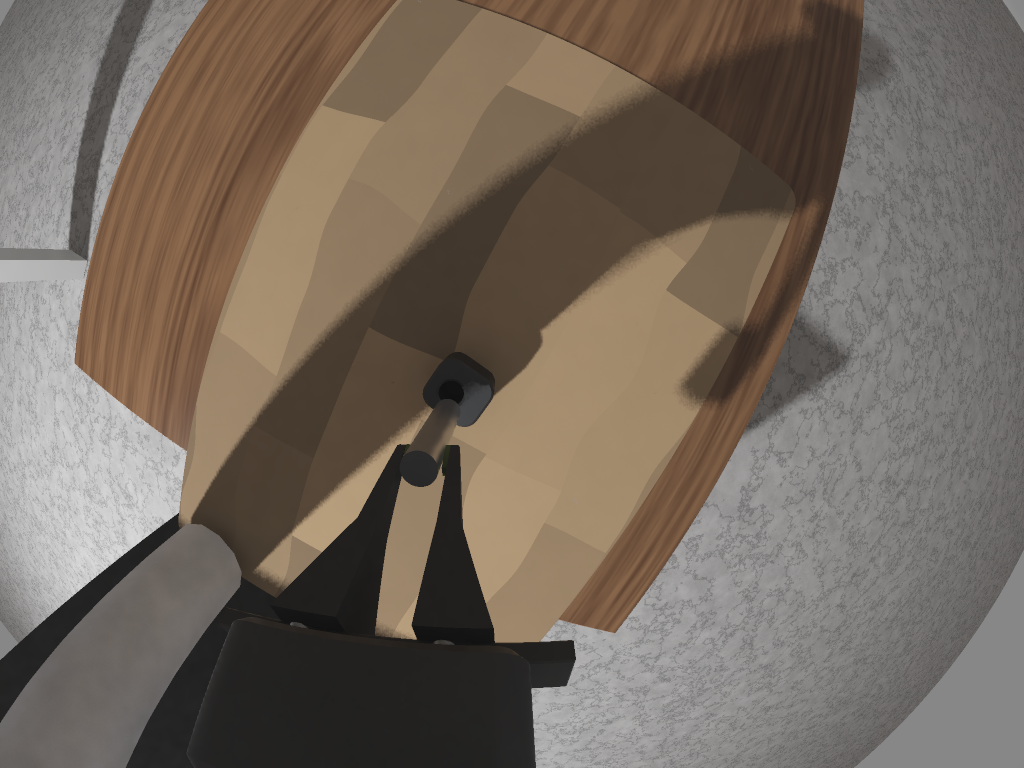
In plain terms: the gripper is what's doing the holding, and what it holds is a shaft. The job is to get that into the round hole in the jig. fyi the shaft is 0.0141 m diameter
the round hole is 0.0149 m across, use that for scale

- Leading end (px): x=447, y=411
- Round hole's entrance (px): x=450, y=393
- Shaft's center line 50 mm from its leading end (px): x=432, y=441
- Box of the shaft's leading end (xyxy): [434, 398, 460, 424]
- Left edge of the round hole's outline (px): x=438, y=393
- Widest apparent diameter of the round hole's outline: 26 px
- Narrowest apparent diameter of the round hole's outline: 25 px
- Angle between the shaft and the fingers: 18°
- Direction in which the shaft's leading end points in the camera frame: [-0.04, -0.19, 0.98]
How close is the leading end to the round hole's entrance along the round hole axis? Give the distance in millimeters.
Hard to tell when looking along the axis: about 3 to 28 mm. A side view would settle it.
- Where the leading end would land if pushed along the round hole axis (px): x=451, y=403
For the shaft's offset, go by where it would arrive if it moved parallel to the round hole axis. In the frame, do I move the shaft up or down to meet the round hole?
up
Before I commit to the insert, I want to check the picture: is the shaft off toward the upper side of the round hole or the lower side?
It's off toward the lower side in the picture.
